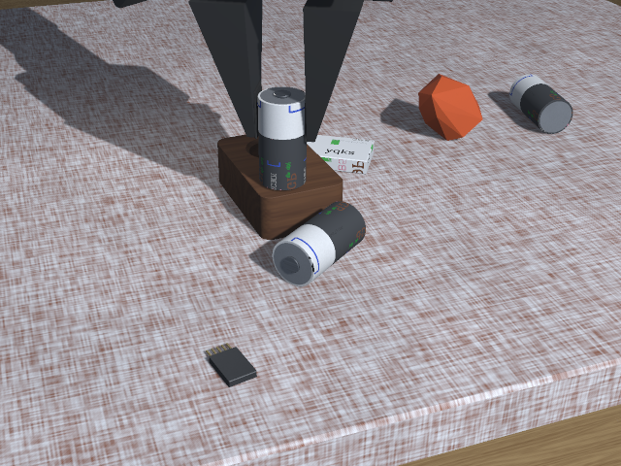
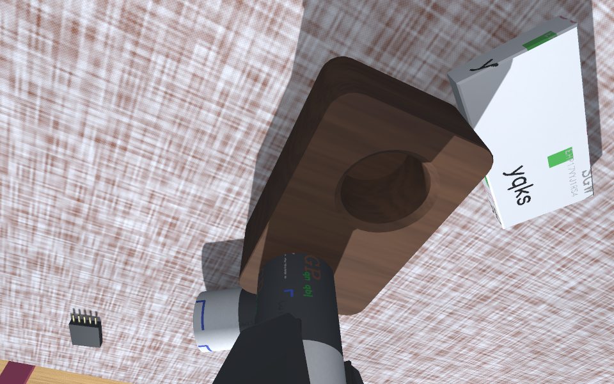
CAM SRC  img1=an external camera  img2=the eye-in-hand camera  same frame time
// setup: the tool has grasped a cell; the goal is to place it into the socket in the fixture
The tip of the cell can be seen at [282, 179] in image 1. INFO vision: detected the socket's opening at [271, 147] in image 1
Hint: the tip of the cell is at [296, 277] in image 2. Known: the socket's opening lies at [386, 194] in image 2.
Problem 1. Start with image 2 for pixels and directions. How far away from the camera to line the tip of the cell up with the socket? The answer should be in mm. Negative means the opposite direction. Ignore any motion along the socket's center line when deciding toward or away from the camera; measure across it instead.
-31
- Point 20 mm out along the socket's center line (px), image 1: [270, 116]
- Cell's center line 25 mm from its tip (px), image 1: [282, 138]
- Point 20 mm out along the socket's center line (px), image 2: [403, 245]
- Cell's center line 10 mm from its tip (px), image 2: [296, 302]
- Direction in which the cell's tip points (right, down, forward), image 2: [-0.03, -0.62, 0.78]
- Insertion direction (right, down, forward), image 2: [-0.03, -0.62, 0.78]
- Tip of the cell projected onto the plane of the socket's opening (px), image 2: [295, 275]
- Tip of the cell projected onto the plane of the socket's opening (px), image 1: [282, 181]
